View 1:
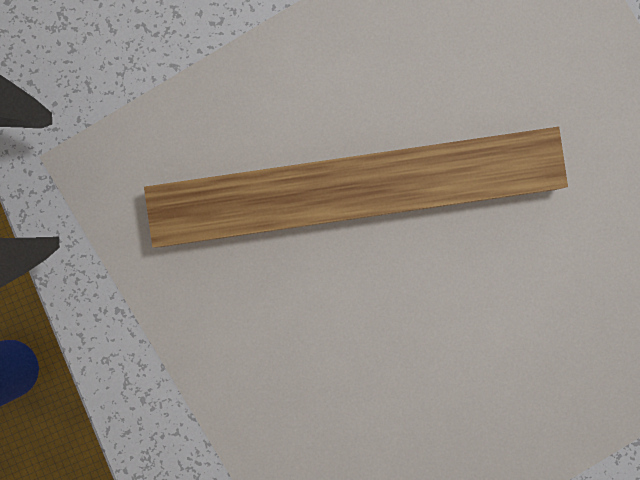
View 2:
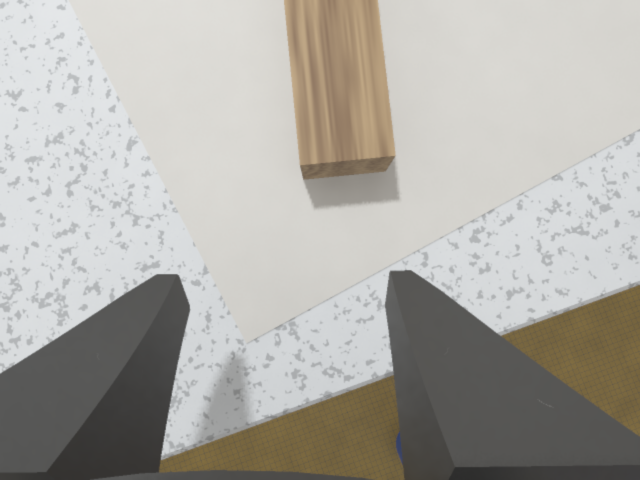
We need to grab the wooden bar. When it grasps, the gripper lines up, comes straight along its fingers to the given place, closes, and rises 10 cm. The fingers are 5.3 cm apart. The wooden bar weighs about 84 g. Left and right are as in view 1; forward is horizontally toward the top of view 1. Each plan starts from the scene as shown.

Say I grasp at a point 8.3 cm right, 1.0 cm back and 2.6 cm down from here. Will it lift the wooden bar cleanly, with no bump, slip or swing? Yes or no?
Yes

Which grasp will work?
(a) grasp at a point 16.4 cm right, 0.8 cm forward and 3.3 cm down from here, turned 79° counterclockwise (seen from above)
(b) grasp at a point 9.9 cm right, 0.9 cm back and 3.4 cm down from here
(b)

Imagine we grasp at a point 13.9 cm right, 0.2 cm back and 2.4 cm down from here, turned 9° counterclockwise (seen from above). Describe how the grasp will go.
It's held firmly, and lifts cleanly.

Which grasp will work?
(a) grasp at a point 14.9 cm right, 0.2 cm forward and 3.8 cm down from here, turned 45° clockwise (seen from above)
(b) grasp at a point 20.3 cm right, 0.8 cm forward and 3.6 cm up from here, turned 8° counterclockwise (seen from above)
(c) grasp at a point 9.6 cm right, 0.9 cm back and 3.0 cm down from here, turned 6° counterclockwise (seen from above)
(c)

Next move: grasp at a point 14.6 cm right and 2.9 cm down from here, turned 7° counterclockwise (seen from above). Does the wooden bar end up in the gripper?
Yes.

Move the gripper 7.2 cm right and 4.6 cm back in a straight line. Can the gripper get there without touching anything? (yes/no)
yes

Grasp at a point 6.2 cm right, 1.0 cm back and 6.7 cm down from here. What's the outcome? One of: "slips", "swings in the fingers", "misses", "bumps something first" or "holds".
bumps something first

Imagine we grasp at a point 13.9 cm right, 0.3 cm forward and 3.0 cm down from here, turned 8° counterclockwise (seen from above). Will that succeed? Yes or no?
Yes
